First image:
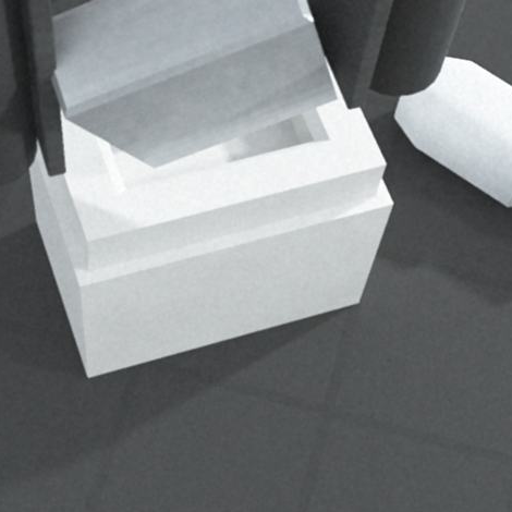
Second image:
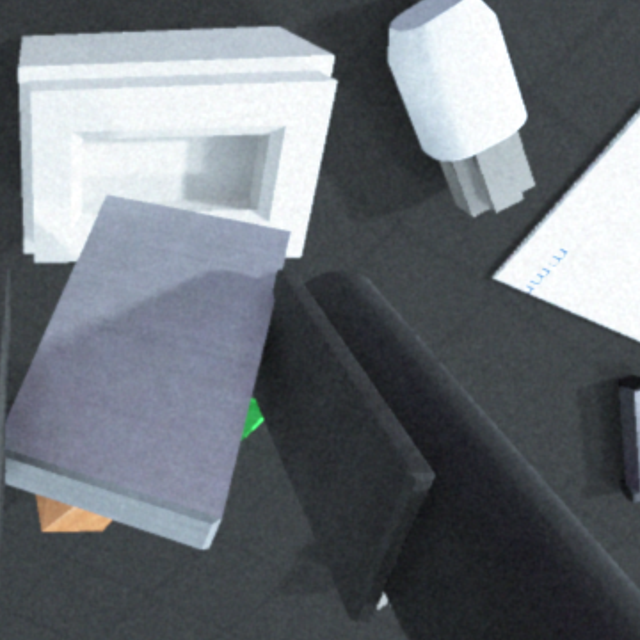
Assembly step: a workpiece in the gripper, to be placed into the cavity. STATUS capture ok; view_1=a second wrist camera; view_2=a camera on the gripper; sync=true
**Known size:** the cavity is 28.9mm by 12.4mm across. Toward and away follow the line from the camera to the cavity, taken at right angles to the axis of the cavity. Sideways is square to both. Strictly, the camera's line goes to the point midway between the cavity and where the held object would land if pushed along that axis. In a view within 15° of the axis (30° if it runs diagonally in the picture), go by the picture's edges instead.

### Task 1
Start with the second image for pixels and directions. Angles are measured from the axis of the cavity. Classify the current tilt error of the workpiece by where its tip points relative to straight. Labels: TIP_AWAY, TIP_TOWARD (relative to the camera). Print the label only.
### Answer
TIP_TOWARD
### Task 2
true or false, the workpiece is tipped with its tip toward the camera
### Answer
true
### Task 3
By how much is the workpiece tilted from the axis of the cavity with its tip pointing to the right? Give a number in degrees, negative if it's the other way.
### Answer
29
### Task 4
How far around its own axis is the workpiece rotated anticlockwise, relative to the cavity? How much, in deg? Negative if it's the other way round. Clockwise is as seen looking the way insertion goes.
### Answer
-2
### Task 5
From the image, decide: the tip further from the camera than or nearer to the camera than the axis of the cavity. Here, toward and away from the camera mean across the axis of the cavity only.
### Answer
further
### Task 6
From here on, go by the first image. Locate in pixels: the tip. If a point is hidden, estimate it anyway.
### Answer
(234, 100)
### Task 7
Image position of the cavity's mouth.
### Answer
(208, 124)
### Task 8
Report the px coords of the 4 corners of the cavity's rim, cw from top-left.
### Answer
(100, 113), (286, 68), (316, 134), (125, 182)
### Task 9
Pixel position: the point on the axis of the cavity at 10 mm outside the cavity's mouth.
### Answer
(212, 78)
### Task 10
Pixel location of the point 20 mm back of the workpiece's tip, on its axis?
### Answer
(210, 71)
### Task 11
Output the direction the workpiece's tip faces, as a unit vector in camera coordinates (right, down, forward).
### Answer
[0.19, -0.10, 0.98]
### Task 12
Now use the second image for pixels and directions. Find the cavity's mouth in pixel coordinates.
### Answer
(173, 179)
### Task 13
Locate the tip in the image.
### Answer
(192, 232)
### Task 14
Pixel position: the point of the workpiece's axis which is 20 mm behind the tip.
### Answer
(157, 336)
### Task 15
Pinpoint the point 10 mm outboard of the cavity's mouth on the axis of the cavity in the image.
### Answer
(184, 201)
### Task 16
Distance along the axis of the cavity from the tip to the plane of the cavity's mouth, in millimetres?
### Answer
10.3 mm
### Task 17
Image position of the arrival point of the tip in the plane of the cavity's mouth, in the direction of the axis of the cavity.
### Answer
(180, 207)
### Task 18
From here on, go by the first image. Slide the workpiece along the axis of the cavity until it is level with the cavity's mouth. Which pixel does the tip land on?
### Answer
(228, 147)
